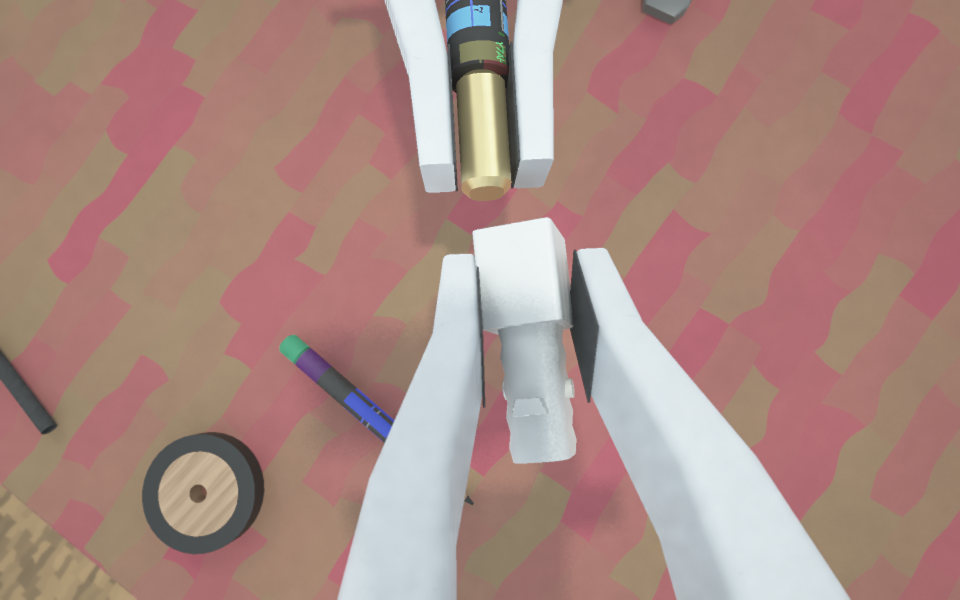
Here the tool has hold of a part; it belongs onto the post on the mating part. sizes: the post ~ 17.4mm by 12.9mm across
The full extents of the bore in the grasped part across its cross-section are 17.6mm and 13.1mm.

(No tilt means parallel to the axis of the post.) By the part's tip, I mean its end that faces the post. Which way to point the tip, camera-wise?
Toward the camera.
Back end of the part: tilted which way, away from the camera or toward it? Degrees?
Toward the camera, 3°
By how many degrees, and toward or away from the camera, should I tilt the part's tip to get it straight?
3 degrees, toward the camera.
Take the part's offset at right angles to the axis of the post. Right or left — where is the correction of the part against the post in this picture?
Left
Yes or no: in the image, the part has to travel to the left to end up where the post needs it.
Yes
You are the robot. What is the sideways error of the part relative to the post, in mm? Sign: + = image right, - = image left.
+8.2 mm
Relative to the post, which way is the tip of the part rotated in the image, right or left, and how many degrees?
Left, 2 degrees
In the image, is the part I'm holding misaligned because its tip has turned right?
No
